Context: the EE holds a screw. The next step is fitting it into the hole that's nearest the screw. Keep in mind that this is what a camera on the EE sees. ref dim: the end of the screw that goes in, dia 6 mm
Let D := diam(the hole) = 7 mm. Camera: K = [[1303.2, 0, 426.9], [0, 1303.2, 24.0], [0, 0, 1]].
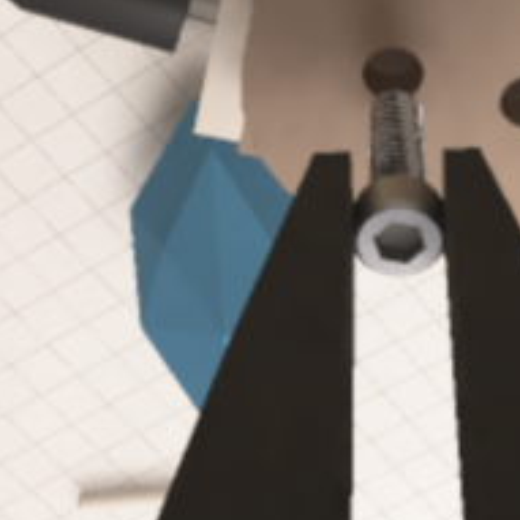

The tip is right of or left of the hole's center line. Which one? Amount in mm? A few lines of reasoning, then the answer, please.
Tip at x=395, y=111, hole at x=393, y=74
Gap along the axis ≈ 1.3 mm
Pushed straight in, it lands at x=395, y=105
Its miss has a component of 1.6 px right
Scale that way ≈ 8.79 px/mm
Offset = 1.6 / 8.79 = 0.2 mm
Answer: 0.2 mm right
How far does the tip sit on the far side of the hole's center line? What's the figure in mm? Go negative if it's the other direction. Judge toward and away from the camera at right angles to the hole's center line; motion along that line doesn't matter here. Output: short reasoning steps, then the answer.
Tip at x=395, y=111, hole at x=393, y=74
Gap along the axis ≈ 1.3 mm
Pushed straight in, it lands at x=395, y=105
Its miss has a component of 31.4 px away from the camera
Scale that way ≈ 7.58 px/mm
Offset = 31.4 / 7.58 = 4.1 mm
Answer: 4.1
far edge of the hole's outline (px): x=393, y=101
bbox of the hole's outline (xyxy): [362, 47, 423, 100]
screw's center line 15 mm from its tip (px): x=397, y=187
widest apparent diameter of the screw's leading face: 51 px
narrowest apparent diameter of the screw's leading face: 43 px
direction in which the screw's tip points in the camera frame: [-0.04, -0.46, 0.89]
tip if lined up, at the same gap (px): x=393, y=80
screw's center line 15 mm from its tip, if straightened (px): x=397, y=187
